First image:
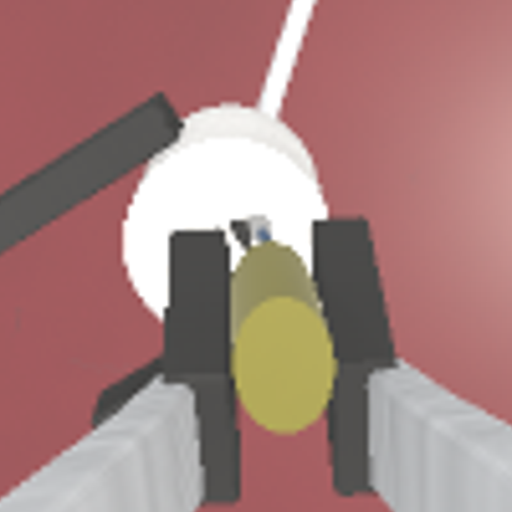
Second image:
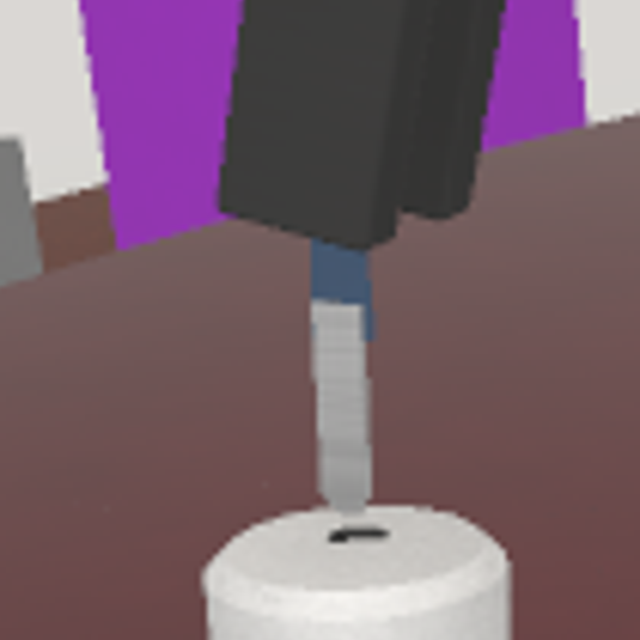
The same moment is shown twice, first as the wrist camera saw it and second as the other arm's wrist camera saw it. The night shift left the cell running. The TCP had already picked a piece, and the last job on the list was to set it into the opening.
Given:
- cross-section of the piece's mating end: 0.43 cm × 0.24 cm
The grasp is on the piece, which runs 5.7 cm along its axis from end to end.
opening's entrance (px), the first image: [249, 235]
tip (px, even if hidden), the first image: [259, 227]
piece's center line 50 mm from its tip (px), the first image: [279, 341]
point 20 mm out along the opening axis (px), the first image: [250, 272]
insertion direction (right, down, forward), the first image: [0.06, -0.27, 0.96]
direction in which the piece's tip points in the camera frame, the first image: [0.03, -0.27, 0.96]
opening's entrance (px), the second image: [357, 533]
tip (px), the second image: [351, 512]
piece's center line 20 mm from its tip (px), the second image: [339, 267]
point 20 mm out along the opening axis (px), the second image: [341, 288]
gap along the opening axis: 0.14 cm
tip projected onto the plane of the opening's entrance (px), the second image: [352, 528]
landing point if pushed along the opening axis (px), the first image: [259, 225]

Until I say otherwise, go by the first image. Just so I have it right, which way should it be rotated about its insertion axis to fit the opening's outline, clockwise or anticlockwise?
Anticlockwise

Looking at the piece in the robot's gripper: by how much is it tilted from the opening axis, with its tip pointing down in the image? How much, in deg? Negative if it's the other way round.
0

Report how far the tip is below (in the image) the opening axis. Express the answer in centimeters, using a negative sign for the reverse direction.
-0.12

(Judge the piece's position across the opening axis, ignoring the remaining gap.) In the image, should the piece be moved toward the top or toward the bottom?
Bottom

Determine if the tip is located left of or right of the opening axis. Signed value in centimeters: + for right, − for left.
0.11

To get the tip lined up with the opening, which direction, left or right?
left
